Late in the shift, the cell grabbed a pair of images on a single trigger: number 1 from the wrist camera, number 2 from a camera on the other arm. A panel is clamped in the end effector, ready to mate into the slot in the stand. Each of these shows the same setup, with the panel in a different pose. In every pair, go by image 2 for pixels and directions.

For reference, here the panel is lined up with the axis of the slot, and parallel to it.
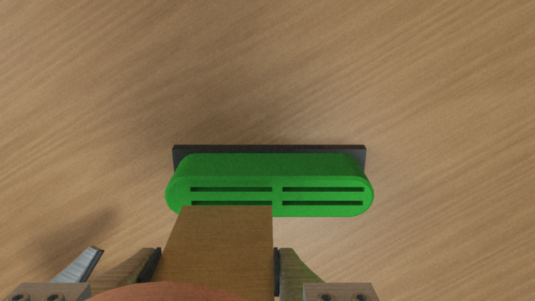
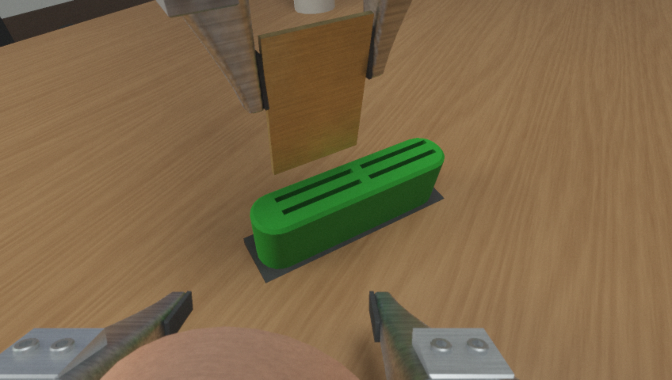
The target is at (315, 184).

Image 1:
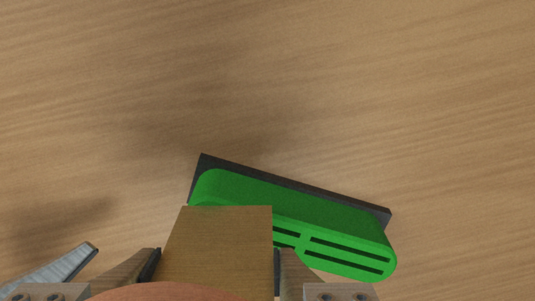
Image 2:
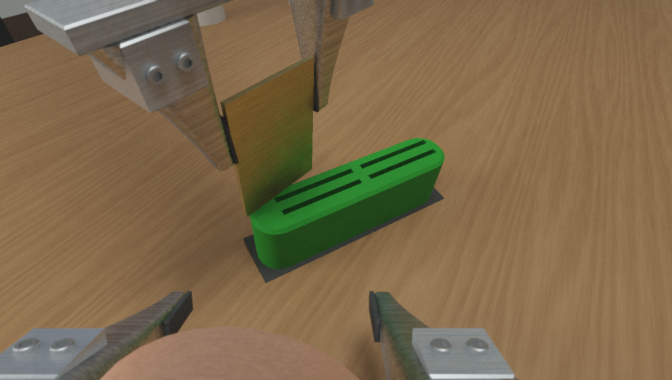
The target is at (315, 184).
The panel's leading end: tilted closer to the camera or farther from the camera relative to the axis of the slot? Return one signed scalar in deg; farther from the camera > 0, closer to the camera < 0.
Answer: 0
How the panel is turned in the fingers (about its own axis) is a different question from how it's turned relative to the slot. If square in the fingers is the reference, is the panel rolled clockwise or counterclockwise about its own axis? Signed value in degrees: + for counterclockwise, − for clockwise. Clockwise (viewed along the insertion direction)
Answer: 0
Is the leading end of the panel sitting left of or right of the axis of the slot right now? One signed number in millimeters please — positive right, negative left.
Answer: -16
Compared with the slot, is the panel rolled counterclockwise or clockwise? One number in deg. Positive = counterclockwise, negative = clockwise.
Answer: 18
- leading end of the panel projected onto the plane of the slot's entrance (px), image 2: (280, 191)
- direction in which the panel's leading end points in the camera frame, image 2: [-0.05, 0.65, 0.76]
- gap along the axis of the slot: 0 mm

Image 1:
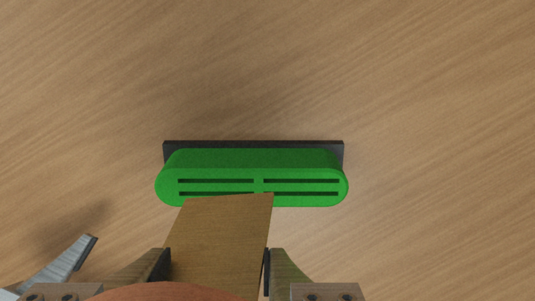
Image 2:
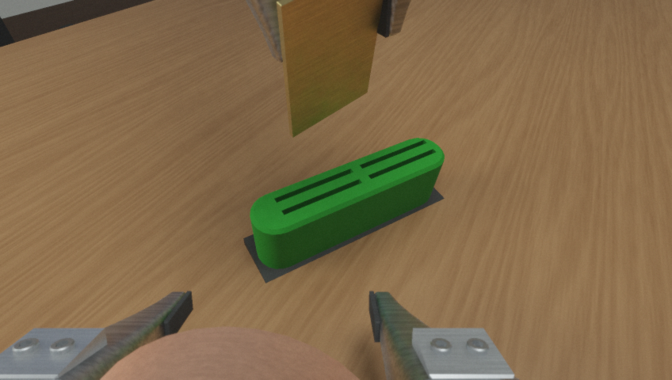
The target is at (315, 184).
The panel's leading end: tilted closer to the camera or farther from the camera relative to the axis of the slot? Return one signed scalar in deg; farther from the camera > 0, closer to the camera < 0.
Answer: 12
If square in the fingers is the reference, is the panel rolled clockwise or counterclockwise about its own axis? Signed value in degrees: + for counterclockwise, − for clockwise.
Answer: 10
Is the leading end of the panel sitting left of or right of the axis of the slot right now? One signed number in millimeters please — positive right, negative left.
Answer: 5
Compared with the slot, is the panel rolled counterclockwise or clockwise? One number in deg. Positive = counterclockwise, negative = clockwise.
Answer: 9
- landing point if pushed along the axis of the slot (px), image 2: (327, 166)
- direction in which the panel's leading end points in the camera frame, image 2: [-0.04, 0.47, 0.88]
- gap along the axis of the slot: 32 mm

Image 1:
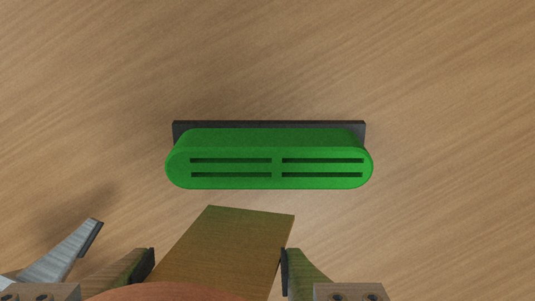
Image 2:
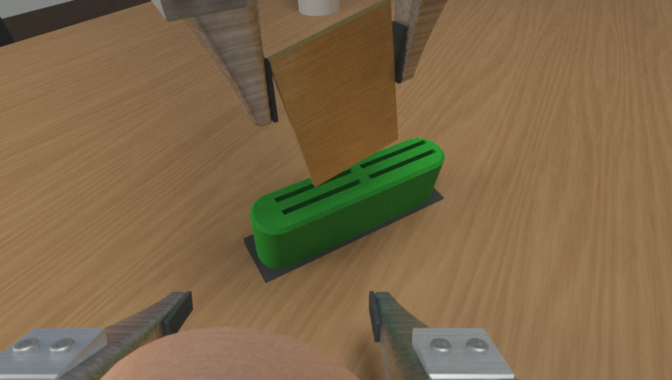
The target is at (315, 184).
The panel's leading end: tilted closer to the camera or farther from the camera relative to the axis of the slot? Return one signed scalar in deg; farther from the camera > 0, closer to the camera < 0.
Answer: 5
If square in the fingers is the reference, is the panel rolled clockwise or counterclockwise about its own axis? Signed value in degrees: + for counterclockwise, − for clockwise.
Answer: 0
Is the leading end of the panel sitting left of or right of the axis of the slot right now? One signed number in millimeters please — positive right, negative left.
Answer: 17
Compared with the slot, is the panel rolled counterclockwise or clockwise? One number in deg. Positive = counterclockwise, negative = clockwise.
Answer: 0
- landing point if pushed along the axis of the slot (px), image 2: (351, 198)
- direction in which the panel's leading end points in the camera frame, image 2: [0.18, 0.57, 0.80]
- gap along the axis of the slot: 24 mm
